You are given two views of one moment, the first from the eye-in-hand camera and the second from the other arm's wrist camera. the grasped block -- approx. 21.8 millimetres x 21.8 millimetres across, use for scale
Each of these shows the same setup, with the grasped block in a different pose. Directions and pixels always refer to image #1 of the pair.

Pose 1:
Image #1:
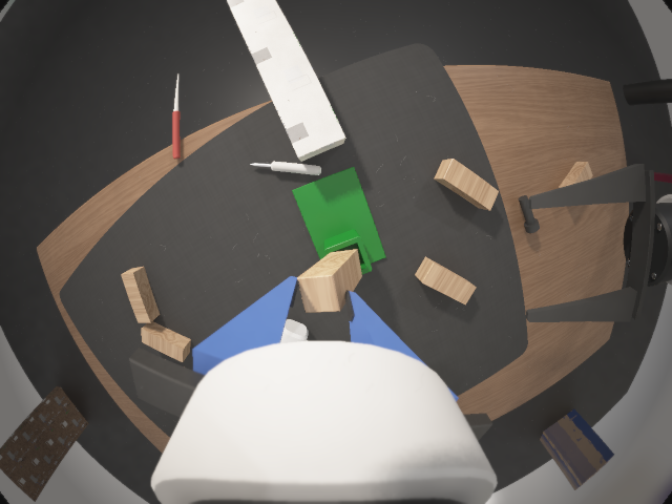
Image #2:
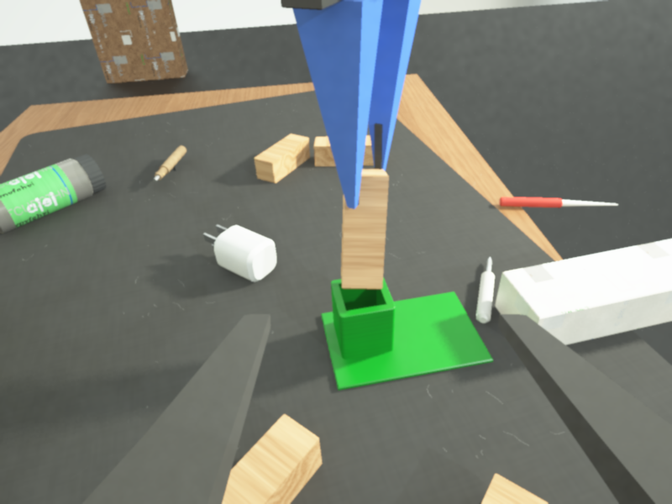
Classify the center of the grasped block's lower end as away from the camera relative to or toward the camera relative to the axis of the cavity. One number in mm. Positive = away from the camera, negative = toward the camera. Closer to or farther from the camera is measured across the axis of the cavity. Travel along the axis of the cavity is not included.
0.1
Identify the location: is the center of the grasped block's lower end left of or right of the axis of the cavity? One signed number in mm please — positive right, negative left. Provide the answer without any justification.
-2.4
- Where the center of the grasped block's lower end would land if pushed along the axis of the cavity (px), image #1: (345, 261)

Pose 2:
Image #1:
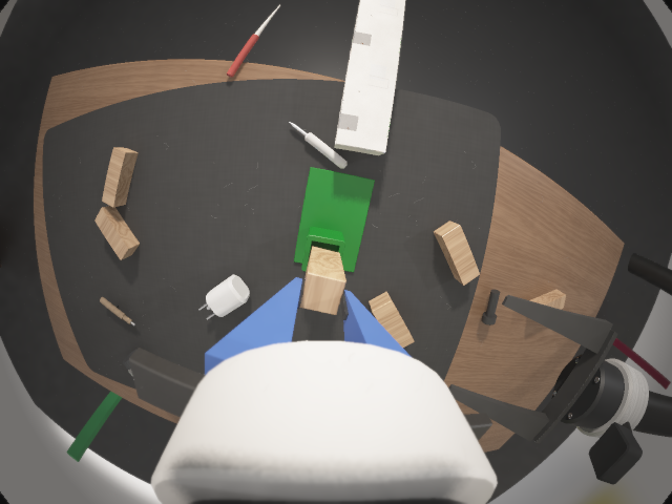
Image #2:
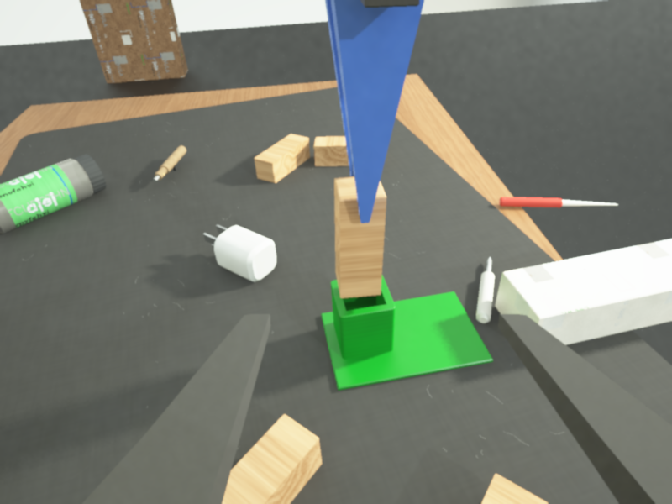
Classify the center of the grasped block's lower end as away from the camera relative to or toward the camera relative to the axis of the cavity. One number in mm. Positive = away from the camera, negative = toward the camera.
2.4
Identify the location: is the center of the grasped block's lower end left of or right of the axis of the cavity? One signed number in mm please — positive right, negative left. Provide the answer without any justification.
-0.3
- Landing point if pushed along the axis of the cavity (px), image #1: (322, 259)
